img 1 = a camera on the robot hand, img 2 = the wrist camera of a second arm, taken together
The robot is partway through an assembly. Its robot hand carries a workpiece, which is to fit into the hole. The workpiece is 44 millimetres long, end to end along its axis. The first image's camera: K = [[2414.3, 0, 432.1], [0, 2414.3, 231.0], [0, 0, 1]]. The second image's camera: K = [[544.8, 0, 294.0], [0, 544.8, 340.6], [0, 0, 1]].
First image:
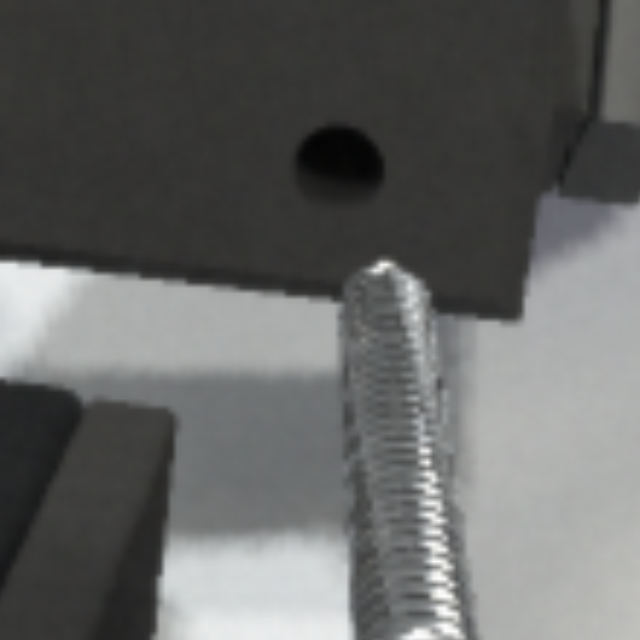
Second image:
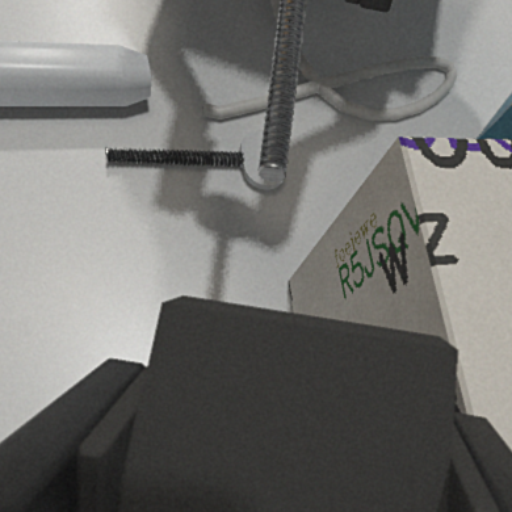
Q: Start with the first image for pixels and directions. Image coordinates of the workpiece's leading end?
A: (384, 305)

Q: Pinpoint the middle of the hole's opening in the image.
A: (338, 169)

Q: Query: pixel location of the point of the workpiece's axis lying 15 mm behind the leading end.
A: (397, 446)

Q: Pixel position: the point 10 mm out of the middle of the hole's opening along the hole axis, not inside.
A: (330, 230)

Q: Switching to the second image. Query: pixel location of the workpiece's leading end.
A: (271, 175)

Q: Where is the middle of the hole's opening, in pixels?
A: (264, 333)

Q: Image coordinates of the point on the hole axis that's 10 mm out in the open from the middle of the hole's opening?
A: (277, 260)

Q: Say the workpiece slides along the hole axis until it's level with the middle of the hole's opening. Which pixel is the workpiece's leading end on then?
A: (244, 328)

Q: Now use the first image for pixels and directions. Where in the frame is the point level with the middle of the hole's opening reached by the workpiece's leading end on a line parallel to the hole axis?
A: (391, 160)

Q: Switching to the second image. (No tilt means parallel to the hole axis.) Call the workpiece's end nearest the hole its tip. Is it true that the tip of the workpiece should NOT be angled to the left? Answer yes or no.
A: no

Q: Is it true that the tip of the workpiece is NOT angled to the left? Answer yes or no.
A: yes

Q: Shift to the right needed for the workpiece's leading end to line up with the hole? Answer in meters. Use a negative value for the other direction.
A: 0.0027

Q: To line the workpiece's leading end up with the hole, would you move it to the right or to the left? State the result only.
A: right

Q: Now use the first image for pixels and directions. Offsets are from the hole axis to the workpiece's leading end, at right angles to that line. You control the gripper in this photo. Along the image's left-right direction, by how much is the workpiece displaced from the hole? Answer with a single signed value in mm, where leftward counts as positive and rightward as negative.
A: -2.7 mm

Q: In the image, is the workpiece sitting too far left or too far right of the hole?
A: Right

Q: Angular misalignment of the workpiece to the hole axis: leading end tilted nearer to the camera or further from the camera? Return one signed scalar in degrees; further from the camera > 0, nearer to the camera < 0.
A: 0
